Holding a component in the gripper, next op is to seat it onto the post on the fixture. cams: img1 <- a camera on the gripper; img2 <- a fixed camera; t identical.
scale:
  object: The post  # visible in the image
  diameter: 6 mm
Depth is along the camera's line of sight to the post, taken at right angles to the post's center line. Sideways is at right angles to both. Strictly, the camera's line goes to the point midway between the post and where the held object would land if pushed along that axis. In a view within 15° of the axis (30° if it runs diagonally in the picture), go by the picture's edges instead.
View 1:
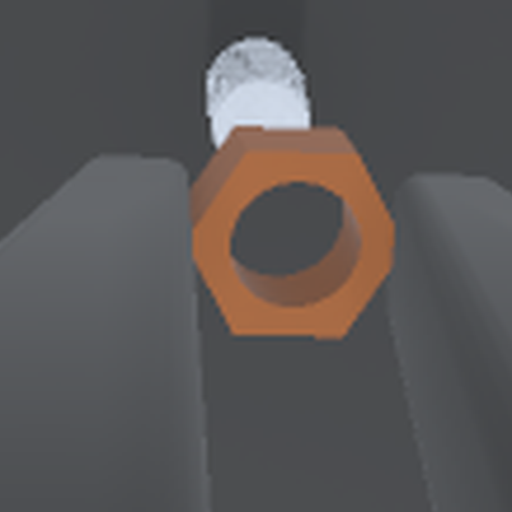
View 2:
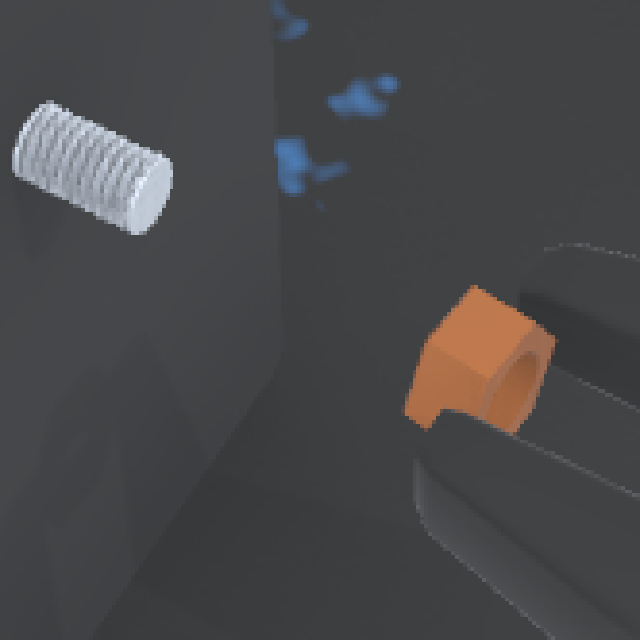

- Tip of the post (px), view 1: (261, 126)
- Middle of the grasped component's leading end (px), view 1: (280, 215)
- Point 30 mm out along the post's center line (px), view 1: (283, 281)
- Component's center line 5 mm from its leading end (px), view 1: (295, 244)
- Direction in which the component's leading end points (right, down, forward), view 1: [-0.12, -0.27, 0.95]
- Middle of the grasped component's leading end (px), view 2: (447, 355)
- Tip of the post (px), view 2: (152, 197)
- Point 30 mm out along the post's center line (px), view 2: (536, 386)
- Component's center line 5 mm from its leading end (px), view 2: (510, 394)
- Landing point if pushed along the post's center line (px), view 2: (153, 210)
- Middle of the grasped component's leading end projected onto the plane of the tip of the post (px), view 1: (262, 102)

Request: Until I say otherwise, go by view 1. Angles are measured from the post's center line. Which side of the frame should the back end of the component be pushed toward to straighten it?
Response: Left

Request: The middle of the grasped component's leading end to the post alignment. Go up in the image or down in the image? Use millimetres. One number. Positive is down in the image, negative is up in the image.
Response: 1.4

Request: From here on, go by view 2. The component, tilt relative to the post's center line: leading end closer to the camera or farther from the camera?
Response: Farther
